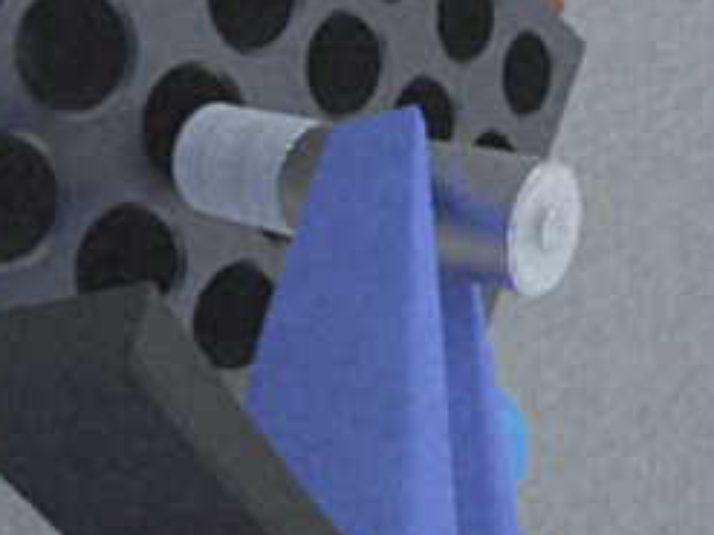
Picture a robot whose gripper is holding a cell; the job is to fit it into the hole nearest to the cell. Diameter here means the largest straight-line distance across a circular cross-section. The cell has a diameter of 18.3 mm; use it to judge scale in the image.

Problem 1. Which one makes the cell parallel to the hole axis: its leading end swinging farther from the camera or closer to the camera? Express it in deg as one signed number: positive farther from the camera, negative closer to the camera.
+6

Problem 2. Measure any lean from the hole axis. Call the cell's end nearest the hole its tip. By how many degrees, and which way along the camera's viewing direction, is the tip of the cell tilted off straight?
6° toward the camera

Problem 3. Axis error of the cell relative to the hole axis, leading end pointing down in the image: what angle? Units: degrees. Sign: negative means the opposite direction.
-1
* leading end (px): (213, 157)
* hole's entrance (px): (195, 126)
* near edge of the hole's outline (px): (147, 116)
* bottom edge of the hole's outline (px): (185, 184)
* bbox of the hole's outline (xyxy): [146, 67, 241, 184]
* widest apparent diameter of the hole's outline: 117 px
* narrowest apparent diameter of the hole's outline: 95 px
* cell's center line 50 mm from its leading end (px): (454, 210)
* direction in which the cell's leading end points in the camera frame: [-0.80, -0.06, 0.60]
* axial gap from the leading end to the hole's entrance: 0.006 m
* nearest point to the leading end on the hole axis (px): (215, 129)
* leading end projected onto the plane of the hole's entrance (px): (193, 153)
